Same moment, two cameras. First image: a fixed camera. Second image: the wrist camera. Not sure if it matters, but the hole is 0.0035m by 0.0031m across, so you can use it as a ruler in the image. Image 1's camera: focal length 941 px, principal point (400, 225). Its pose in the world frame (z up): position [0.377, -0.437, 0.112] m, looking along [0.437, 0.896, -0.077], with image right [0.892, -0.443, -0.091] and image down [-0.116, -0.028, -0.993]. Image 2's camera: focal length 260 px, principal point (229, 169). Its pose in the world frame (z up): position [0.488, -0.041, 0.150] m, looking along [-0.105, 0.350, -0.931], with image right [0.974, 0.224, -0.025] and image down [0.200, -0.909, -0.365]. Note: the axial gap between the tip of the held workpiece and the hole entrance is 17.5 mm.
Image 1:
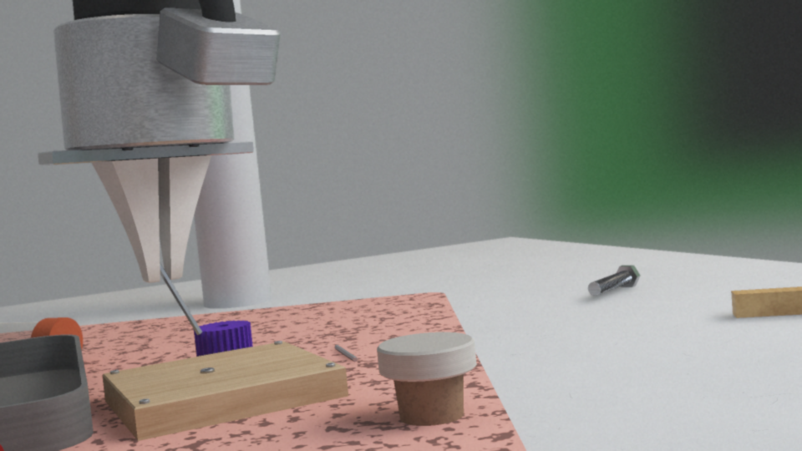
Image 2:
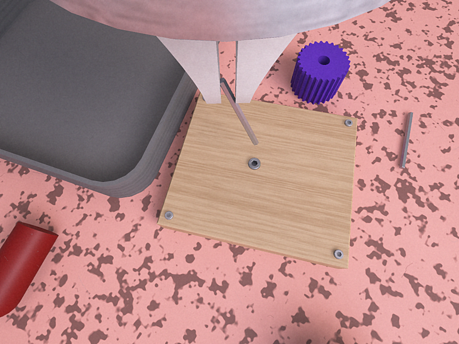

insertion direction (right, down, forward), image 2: [0.03, 0.36, 0.93]
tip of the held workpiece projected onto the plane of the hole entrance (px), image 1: (203, 368)

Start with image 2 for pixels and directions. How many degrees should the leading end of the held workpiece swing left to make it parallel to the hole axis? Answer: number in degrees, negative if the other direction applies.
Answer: 23.2

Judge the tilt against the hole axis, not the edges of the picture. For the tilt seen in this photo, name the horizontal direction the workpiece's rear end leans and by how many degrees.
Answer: Left, 23.2°

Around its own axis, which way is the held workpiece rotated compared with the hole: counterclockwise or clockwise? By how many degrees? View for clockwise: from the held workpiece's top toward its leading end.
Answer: Can't tell exactly from this view: somewhere between 21.0 deg clockwise and 26.0 deg counterclockwise. I'd look again from closer, or from another side.
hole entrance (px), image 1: (207, 369)

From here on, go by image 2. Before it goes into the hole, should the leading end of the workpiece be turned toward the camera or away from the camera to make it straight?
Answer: away

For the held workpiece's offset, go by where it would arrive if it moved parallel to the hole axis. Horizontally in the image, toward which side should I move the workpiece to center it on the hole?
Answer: The right.
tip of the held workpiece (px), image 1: (199, 333)
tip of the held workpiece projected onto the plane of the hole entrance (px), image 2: (253, 157)
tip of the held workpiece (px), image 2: (255, 143)
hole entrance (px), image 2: (254, 162)

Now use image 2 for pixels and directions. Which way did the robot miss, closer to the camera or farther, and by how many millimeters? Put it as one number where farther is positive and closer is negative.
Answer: +3 mm

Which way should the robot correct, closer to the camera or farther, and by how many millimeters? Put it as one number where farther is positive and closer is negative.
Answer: -3 mm
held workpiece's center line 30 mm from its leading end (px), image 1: (168, 281)
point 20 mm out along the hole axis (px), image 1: (202, 328)
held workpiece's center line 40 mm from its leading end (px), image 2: (223, 83)

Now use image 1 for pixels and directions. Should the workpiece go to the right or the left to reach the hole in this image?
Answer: The right

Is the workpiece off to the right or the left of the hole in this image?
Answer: The left

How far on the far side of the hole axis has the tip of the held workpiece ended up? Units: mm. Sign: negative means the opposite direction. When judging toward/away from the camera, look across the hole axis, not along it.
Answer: 3

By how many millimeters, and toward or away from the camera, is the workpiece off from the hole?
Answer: 3 mm away from the camera.
